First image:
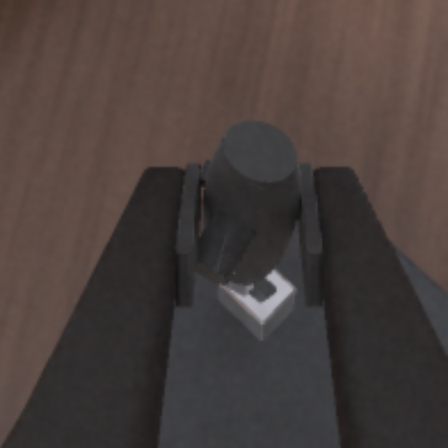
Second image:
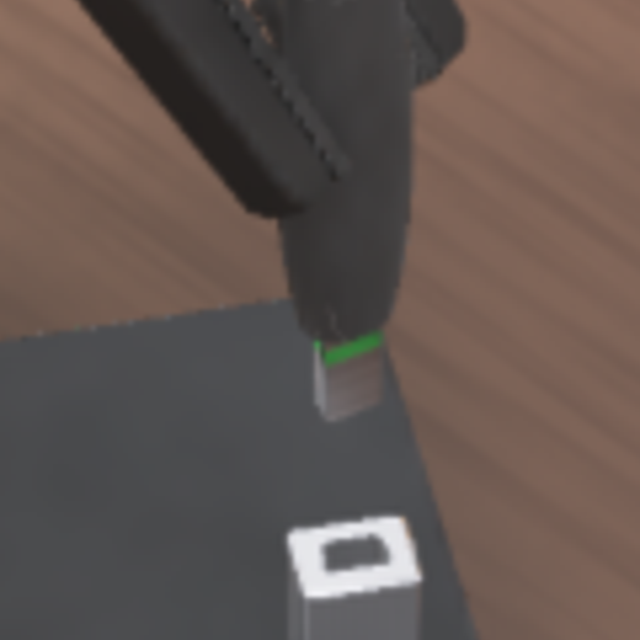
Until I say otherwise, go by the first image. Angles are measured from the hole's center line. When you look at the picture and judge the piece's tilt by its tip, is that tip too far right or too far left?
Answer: The tip is too far left.

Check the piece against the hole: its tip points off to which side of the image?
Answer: Left

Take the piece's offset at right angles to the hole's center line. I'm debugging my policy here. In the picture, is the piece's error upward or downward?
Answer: Downward

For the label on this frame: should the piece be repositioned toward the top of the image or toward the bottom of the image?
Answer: Top

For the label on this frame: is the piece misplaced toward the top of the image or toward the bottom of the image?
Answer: Bottom

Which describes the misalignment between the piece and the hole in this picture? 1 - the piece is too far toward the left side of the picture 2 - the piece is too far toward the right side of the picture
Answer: 1

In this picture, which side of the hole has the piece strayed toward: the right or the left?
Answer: It has strayed toward the left.

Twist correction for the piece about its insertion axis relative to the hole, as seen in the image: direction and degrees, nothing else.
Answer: clockwise 15°
